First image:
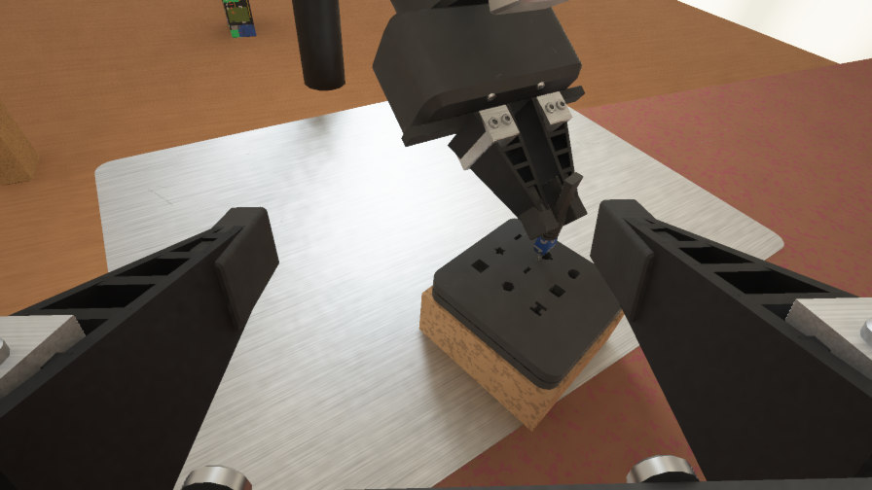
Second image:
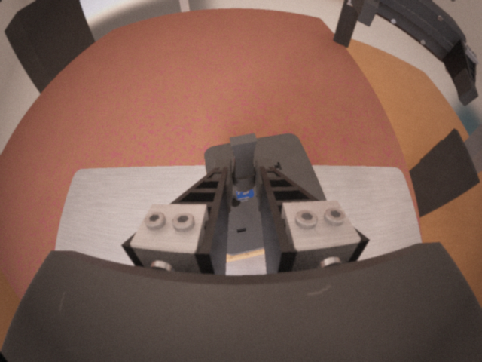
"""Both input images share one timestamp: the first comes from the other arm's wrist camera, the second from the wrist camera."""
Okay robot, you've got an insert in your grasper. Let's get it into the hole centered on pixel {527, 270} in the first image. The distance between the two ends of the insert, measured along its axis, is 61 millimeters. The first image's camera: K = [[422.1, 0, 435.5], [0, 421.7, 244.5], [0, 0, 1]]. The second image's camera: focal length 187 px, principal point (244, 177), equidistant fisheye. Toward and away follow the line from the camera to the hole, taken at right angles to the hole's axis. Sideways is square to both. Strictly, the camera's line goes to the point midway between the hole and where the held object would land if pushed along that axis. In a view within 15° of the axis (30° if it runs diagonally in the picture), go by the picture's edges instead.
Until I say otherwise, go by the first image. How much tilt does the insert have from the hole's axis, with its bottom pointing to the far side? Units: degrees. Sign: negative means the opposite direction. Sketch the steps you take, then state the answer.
Bottom at (538, 259)
50 mm back along its center line: (566, 195)
If it were straight, that would be at (562, 192)
The difference has a component of 1.2 px to the near side
At about 1.14 px/mm, that's 1.2 / 1.14 = 1.1 mm
Its rear end leans asin(1.1 / 50) = 1° that way, so its bottom points to the far side
Answer: +1
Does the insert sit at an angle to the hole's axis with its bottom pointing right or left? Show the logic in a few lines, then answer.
Bottom at (538, 259)
50 mm back along its center line: (566, 195)
If it were straight, that would be at (562, 192)
The difference has a component of 5.2 px right
At about 2.03 px/mm, that's 5.2 / 2.03 = 2.6 mm
Its rear end leans asin(2.6 / 50) = 3° that way, so its bottom points left
Answer: left
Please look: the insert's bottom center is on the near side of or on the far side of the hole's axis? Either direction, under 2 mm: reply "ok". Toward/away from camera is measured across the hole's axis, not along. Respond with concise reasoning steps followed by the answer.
The first image: bottom at (538, 259), hole at (527, 270)
The second image: bottom at (244, 200), hole at (260, 196)
Let g be the gap along the axis, d the offset away from the first image's camera, and s the offset to the right in the first image
s ≈ 3.9 mm
In the first image it looks 8.0 mm out along the axis: 0.7 g + 0.71 d - 0.01 s = 8.0
In the second image it looks -5.2 mm out along the axis: 0.39 g - 0.69 d + 0.61 s = -5.2
Solving: g = 0.2 mm, d = 11.1 mm
Answer: far side
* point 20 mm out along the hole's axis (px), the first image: (535, 245)
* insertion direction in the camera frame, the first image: [-0.07, 0.71, 0.70]
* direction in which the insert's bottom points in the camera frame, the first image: [-0.11, 0.68, 0.73]
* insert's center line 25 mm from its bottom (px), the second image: (244, 182)
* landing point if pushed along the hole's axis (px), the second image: (244, 200)
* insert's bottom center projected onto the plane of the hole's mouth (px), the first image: (538, 259)
